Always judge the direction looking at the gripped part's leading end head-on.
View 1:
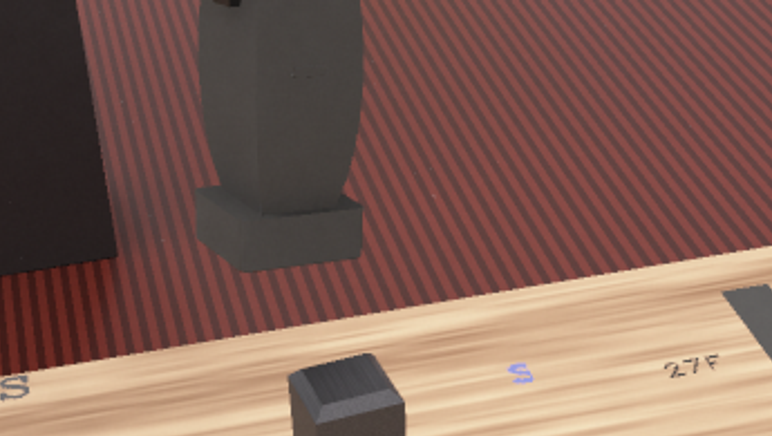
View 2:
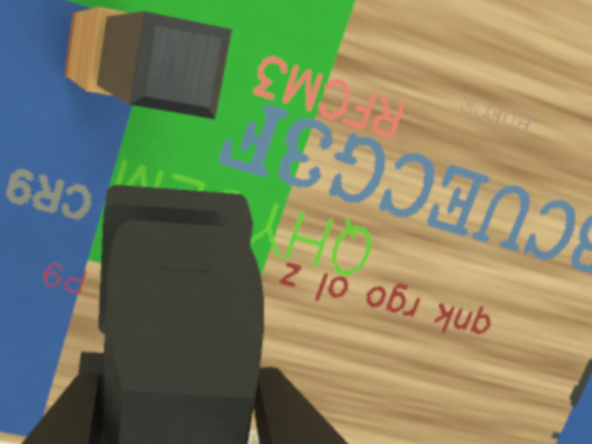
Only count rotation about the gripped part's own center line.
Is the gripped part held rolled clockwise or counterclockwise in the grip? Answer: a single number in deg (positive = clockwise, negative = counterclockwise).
-6.6
